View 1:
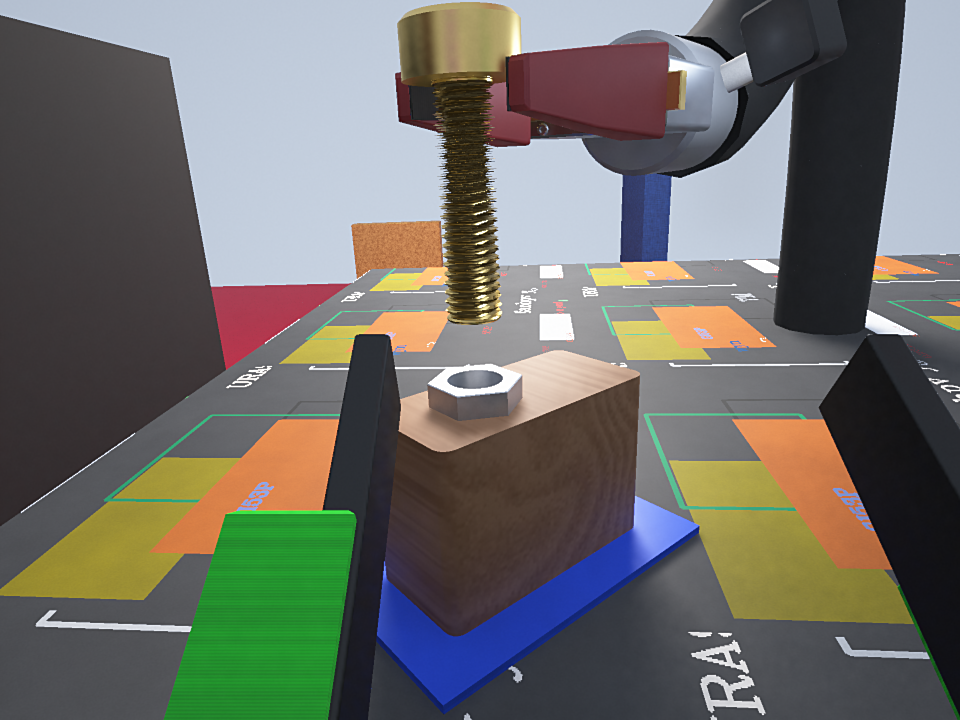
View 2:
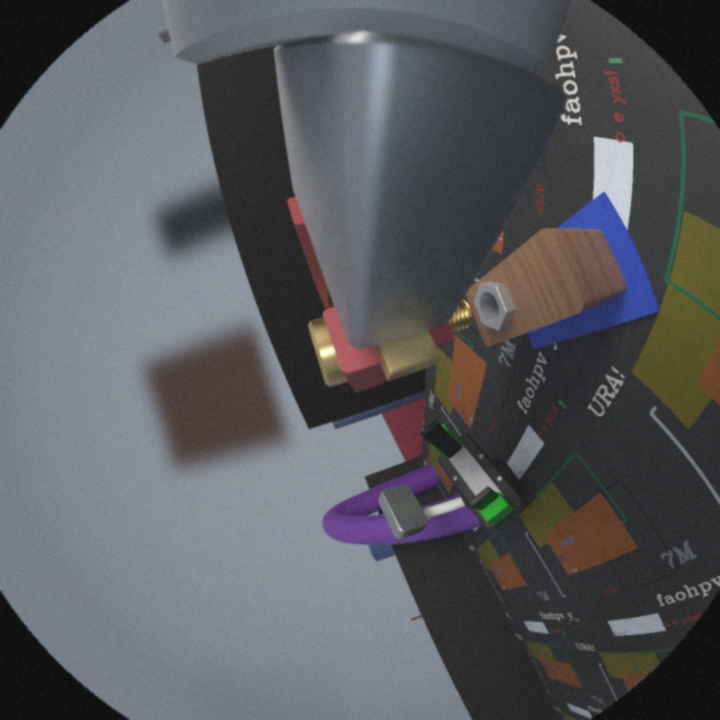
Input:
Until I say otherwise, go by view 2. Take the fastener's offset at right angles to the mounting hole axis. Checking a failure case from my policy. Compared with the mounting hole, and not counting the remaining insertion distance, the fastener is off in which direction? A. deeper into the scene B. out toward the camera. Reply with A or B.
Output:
B
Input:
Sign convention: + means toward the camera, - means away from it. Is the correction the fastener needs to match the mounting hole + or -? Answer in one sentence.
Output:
The correction is -.
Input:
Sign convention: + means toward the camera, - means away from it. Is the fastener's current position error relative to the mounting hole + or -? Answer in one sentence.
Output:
The error is +.
